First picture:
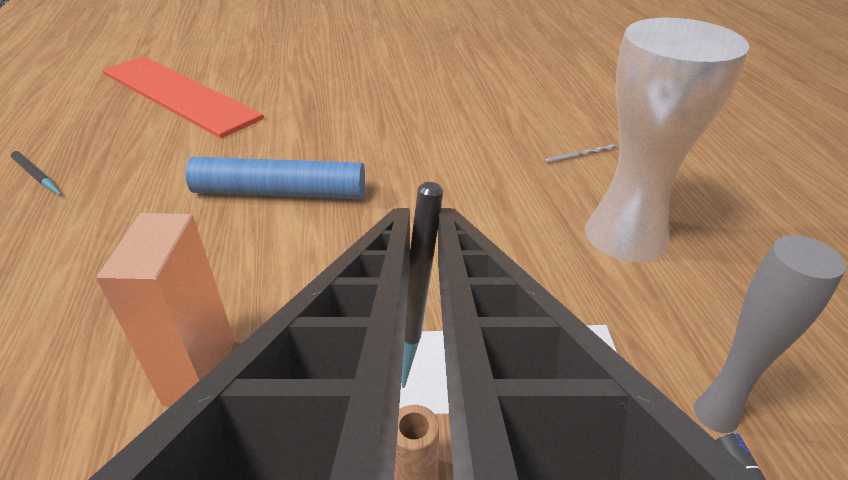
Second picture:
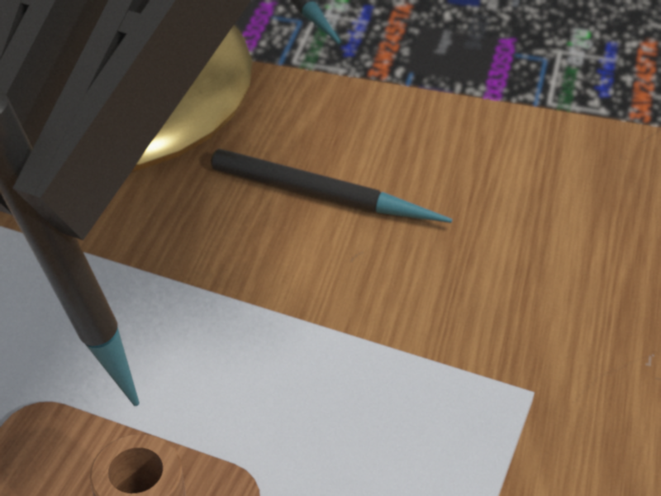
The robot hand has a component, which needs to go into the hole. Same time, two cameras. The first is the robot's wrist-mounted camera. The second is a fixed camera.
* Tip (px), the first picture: (403, 386)
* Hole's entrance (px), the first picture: (413, 425)
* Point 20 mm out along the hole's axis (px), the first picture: (413, 390)
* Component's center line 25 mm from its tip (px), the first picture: (411, 325)
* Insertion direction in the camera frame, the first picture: [0.00, 0.76, 0.65]
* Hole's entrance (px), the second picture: (135, 470)
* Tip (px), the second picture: (136, 403)
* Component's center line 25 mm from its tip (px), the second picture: (90, 314)
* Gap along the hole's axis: 0.0217 m
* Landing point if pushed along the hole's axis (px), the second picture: (149, 476)
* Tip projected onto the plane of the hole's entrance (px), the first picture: (404, 425)
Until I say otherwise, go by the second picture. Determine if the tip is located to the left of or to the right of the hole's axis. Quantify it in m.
0.0023 m right
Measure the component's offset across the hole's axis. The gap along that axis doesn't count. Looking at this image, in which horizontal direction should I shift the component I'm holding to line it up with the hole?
To the left.
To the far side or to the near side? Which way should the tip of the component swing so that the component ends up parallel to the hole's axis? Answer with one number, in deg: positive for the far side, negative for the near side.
-1
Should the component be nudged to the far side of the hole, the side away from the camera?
Yes
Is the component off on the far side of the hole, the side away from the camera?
No
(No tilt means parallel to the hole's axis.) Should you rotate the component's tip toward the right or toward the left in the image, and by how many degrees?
Toward the left, 10°
